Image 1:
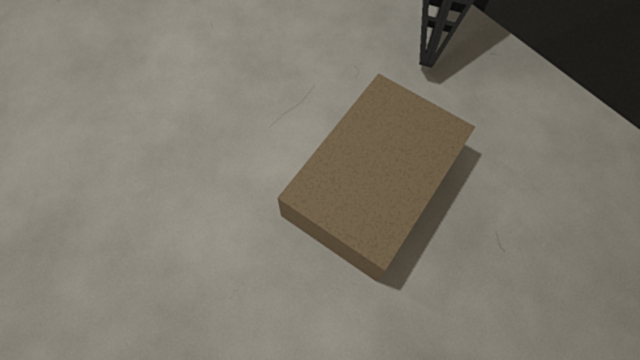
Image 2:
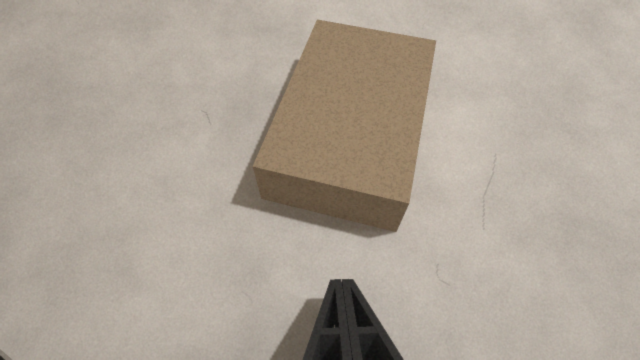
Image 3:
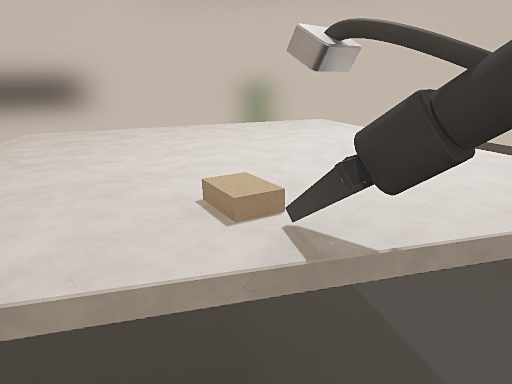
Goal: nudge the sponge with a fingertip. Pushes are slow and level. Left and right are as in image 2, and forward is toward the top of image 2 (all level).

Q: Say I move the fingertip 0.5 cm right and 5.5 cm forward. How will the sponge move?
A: It slides along with almost no turn.

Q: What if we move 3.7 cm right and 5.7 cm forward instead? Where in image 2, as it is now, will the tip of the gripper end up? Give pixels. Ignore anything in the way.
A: (417, 170)
